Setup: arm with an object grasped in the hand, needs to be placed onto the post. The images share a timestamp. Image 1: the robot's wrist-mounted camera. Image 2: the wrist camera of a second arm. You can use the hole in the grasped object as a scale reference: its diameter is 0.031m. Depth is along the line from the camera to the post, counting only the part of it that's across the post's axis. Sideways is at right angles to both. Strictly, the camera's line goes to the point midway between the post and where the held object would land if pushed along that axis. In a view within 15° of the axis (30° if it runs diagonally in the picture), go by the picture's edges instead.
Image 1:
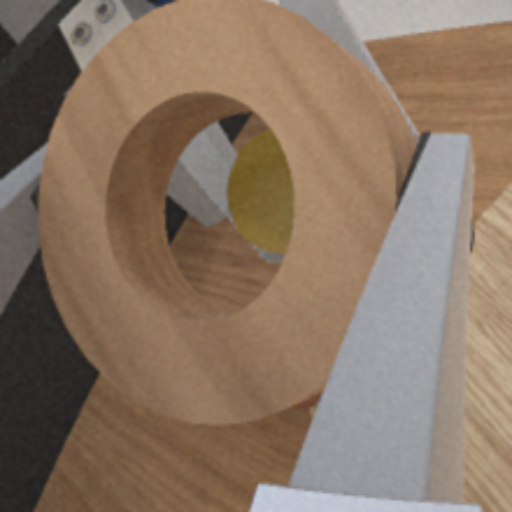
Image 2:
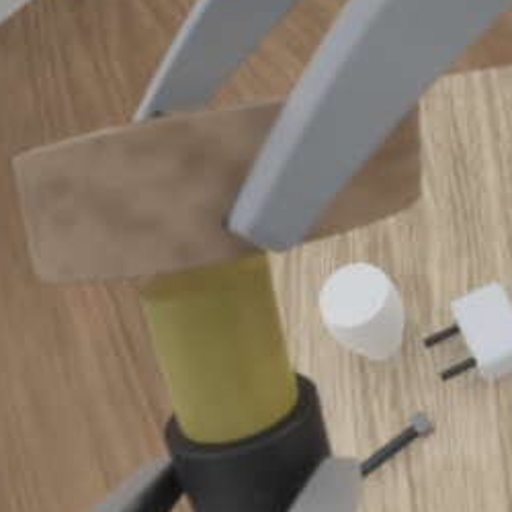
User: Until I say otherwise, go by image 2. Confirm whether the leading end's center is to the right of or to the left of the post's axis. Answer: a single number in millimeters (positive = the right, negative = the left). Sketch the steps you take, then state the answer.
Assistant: Leading end at [226, 215], post at [203, 272]
Gap along the axis ≈ 7.7 mm
Pushed straight on, it lands at [236, 264]
Its miss has a component of 33.8 px to the right
Scale that way ≈ 6.51 px/mm
Offset = 33.8 / 6.51 = 5.2 mm
So: +5.2

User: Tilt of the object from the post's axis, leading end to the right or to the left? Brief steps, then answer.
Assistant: Leading end at [226, 215]
10 mm back along its center line: [218, 149]
If it were straight, that would be at [215, 150]
The difference has a component of 3.6 px to the right
At about 6.9 px/mm, that's 3.6 / 6.9 = 0.5 mm
Its tail end leans asin(0.5 / 10) = 3° that way, so its leading end points to the left
So: left

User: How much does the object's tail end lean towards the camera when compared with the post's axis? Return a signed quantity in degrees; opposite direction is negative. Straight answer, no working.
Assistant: -1
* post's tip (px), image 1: [281, 189]
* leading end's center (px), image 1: [246, 212]
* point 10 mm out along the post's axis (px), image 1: [254, 180]
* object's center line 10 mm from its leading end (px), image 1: [215, 208]
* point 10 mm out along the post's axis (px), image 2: [189, 209]
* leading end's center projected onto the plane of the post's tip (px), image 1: [267, 217]
